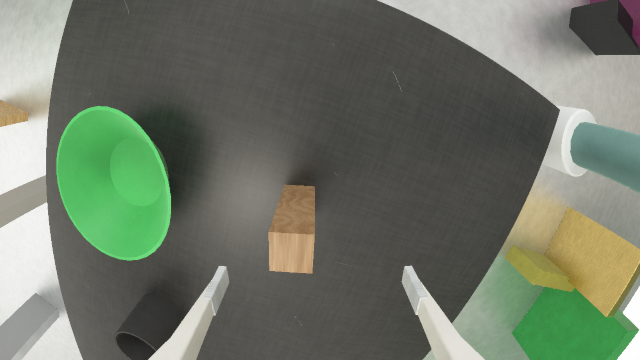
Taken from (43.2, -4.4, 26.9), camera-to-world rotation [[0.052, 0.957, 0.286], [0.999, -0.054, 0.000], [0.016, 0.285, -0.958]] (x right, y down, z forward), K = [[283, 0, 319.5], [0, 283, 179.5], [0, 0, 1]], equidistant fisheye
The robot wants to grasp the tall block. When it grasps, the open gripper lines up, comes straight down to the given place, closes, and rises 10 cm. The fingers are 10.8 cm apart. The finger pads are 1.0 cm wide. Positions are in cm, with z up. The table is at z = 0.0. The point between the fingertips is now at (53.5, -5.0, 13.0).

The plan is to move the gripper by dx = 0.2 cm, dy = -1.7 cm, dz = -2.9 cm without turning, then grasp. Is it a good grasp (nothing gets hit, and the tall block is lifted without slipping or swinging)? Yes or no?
Yes
